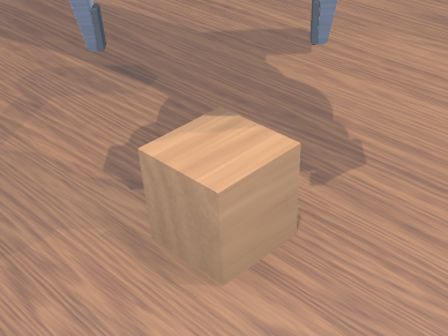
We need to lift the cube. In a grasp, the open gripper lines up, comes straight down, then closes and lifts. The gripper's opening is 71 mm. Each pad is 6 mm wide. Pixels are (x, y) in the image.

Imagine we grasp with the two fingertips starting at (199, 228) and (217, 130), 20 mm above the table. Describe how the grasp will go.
A finger hits the cube on the way in.
